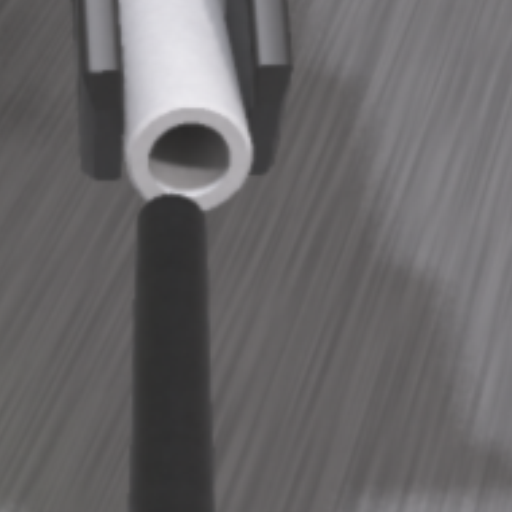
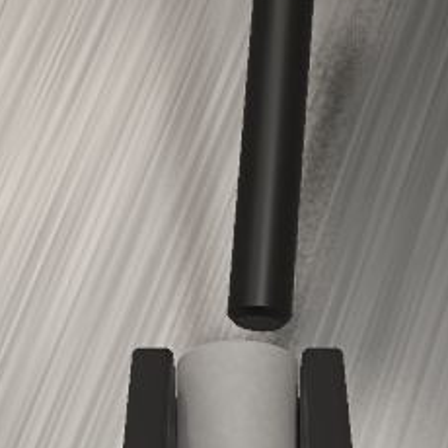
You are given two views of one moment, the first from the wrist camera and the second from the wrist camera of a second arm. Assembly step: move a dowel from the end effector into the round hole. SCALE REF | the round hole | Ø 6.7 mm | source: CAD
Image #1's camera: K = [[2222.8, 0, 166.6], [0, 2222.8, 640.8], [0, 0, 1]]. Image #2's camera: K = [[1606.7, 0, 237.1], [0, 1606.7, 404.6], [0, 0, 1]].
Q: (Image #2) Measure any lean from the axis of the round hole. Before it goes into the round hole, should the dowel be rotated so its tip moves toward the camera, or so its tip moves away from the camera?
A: It should be rotated so its tip moves toward the camera.

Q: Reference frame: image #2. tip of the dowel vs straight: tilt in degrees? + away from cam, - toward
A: +5°

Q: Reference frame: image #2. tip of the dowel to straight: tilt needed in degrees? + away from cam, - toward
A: -5°

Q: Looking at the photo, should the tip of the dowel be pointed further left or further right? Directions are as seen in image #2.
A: It should be pointed further right.

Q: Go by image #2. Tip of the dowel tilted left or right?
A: Left

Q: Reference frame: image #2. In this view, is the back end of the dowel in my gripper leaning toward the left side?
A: No

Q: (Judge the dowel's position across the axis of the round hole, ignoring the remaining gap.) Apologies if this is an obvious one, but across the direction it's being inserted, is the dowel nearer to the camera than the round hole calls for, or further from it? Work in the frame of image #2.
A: further

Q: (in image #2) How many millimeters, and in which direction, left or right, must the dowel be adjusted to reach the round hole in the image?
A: 1.8 mm, left

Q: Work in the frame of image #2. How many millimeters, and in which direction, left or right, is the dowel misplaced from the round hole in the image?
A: 1.8 mm, right
